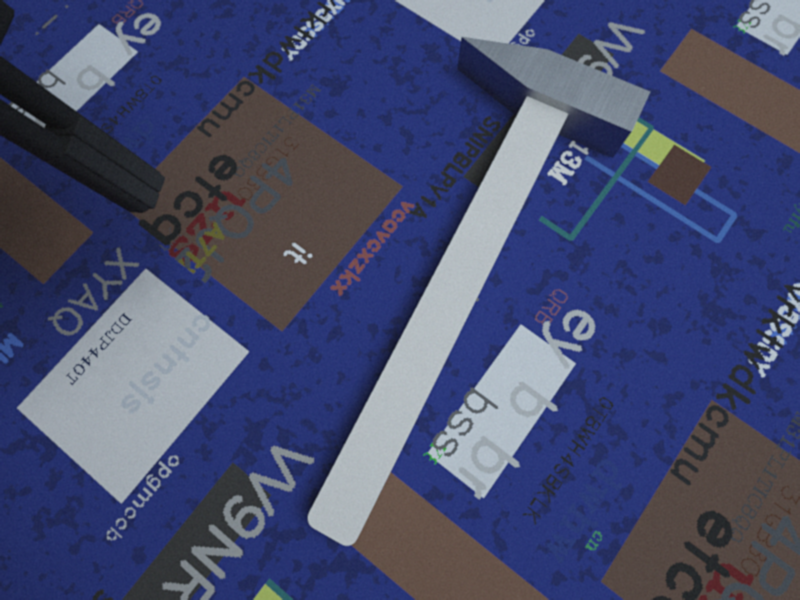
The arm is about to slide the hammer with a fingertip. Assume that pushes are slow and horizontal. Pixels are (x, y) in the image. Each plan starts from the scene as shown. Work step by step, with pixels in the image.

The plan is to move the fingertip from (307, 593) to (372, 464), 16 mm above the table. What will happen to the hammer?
Center of mass: (546, 121)
The line of the push goes through the center of mass.
That leaves almost no lever to turn it.
Answer: It slides along with almost no turn.

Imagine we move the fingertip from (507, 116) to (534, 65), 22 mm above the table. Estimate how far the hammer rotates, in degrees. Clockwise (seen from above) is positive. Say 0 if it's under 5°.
Center of mass: (546, 121)
Looking along the push, its line passes 19 mm left of the center of mass.
Pushing on the left turns it clockwise.
Answer: 23
